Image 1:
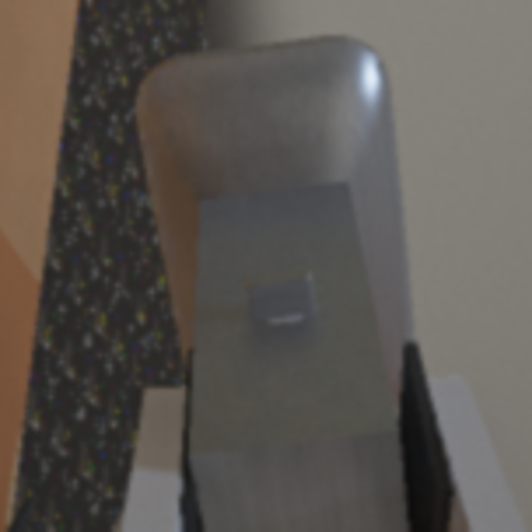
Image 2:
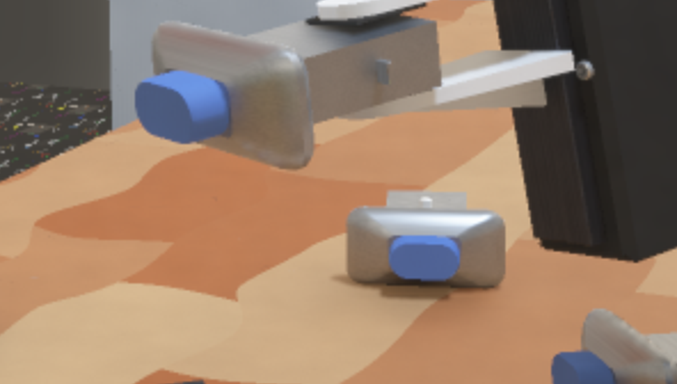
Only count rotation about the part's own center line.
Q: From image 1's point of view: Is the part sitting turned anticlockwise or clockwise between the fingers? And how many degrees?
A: anticlockwise, 7°

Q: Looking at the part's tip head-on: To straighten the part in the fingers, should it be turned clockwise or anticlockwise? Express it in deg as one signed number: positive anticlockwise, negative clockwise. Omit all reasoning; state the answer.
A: +7

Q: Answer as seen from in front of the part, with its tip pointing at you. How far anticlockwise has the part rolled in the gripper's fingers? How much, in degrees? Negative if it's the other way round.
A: -7

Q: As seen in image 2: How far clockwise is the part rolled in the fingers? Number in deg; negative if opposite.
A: +7
